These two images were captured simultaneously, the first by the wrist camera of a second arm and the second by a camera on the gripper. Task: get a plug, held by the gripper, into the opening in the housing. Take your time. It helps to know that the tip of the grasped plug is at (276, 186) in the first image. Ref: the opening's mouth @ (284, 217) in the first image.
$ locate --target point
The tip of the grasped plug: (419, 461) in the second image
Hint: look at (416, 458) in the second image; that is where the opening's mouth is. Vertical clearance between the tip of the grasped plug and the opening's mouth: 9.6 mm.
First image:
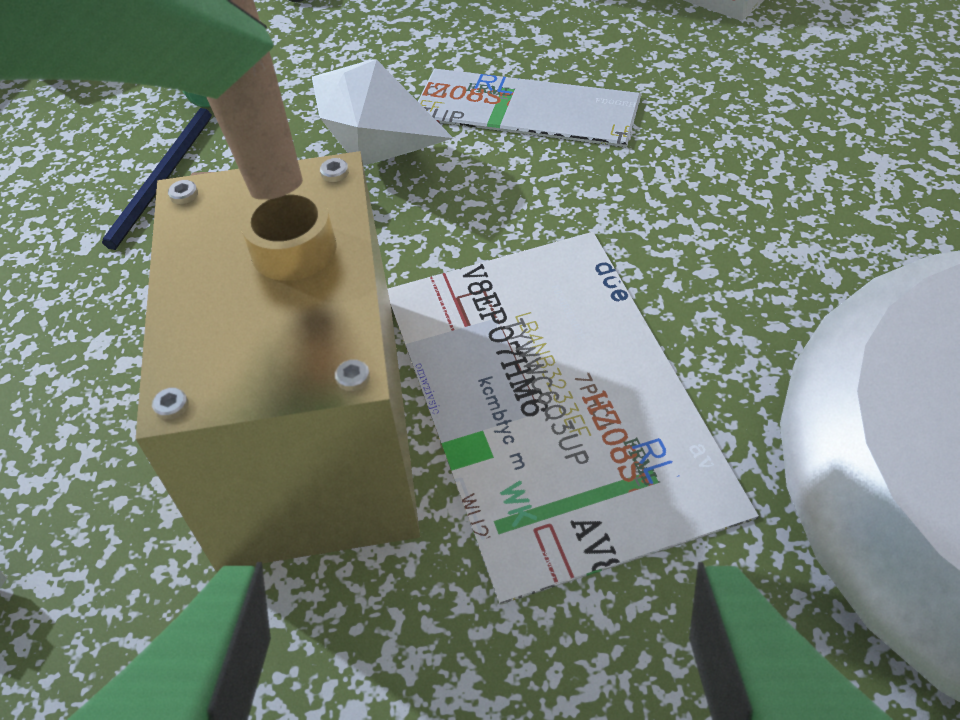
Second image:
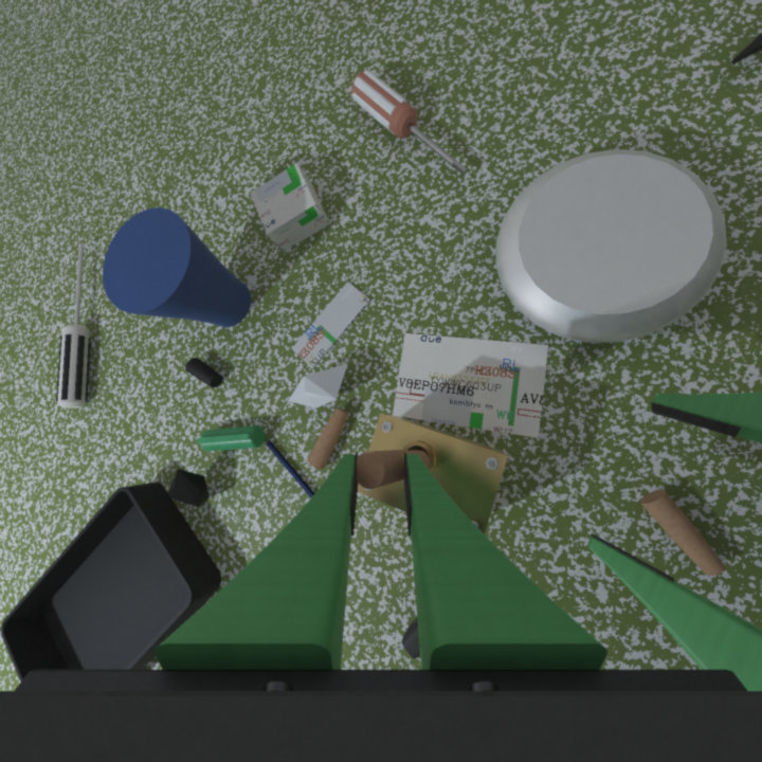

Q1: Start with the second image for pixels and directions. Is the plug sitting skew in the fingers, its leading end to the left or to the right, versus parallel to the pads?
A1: Right
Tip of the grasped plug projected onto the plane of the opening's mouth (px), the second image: (423, 459)
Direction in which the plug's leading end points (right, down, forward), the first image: [0.19, 0.79, 0.58]
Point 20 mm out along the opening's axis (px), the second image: (408, 462)
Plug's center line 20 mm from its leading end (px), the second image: (396, 465)
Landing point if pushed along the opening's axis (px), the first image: (288, 227)
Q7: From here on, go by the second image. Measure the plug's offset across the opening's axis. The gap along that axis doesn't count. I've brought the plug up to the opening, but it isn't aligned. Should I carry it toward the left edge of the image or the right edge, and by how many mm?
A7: The left edge, 2.9 mm
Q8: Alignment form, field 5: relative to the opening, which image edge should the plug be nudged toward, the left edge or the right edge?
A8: Left edge
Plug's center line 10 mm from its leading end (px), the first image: (257, 131)
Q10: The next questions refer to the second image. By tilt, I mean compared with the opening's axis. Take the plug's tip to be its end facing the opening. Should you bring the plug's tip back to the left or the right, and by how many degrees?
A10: The left, 16.9°
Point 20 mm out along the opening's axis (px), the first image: (257, 126)
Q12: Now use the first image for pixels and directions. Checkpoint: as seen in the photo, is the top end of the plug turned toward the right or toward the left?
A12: left
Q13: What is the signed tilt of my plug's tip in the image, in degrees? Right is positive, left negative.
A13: 2.8°
